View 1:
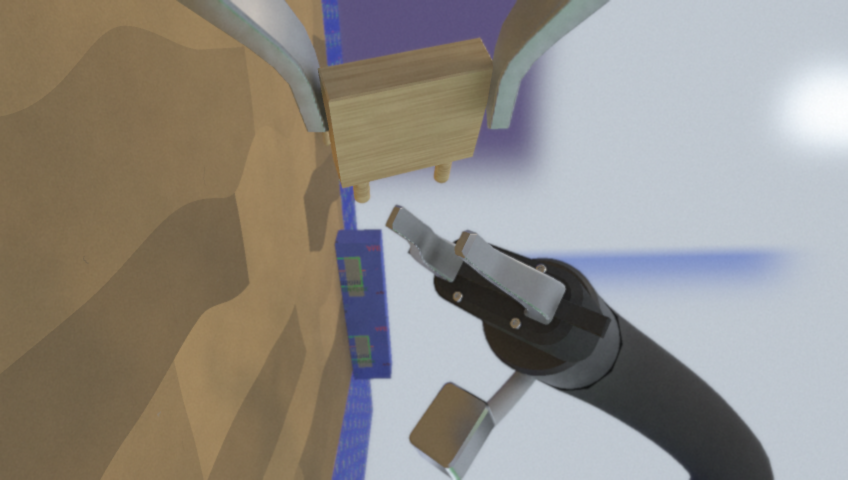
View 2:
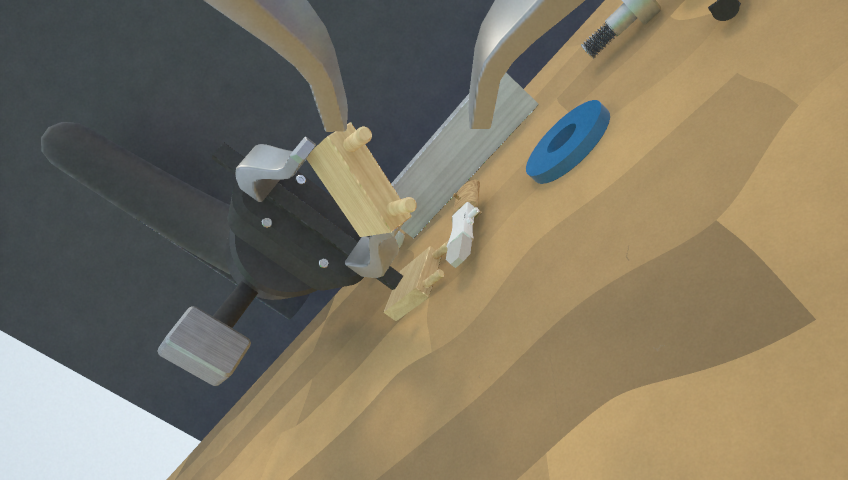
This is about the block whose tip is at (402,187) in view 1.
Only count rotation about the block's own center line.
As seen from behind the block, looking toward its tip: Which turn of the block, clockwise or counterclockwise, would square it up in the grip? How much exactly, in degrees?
18° clockwise
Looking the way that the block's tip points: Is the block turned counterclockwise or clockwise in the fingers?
Counterclockwise
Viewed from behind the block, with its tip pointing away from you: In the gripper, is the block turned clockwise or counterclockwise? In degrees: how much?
18° counterclockwise
